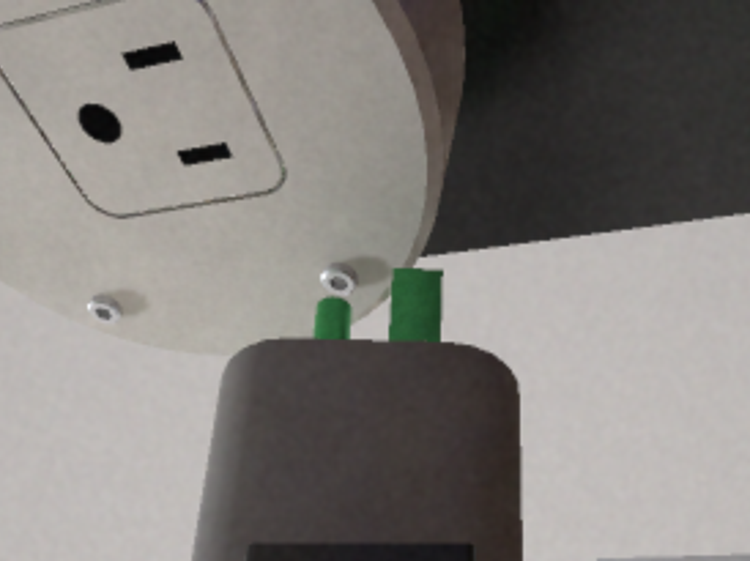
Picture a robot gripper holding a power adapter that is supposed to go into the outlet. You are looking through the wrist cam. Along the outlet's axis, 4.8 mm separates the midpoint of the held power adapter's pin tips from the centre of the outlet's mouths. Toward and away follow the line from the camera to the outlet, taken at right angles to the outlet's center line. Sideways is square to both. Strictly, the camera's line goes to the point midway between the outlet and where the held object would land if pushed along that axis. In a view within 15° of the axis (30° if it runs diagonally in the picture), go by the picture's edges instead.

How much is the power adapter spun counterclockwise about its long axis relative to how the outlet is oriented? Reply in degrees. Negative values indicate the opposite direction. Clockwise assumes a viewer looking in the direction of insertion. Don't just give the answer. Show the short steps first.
Across its leading end, its midline runs from [316, 307] to [440, 310]
Matched to the outlet, that would run from [321, 321] to [438, 295]
So it's rolled about 17° clockwise
Answer: -17
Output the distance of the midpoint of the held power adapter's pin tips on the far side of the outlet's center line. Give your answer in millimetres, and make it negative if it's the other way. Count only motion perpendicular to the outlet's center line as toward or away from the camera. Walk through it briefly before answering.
Leading end at [378, 308], outlet at [141, 115]
Gap along the axis ≈ 4.8 mm
Pushed straight in, it lands at [385, 282]
Its miss has a component of 62.7 px away from the camera
Scale that way ≈ 6.11 px/mm
Offset = 62.7 / 6.11 = 10.3 mm
Answer: 10.3
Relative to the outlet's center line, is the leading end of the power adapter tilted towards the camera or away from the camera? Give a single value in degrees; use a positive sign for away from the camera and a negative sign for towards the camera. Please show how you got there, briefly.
Leading end at [378, 308]
30 mm back along its center line: [365, 491]
If it were straight, that would be at [335, 494]
The difference has a component of 11.3 px towards the camera
At about 4.87 px/mm, that's 11.3 / 4.87 = 2.3 mm
Its rear end leans asin(2.3 / 30) = 4° that way, so its leading end points away from the camera
Answer: 4
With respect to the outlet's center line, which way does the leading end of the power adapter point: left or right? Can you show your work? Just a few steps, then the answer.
Leading end at [378, 308]
30 mm back along its center line: [365, 491]
If it were straight, that would be at [335, 494]
The difference has a component of 25.6 px right
At about 8.37 px/mm, that's 25.6 / 8.37 = 3.1 mm
Its rear end leans asin(3.1 / 30) = 6° that way, so its leading end points left
Answer: Left
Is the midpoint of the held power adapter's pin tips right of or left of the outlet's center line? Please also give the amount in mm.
Right, 34.3 mm
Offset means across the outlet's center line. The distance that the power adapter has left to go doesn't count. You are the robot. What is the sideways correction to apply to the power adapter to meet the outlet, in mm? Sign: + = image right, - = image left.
-34.3 mm
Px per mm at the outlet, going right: 9.1
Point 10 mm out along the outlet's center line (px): [117, 172]
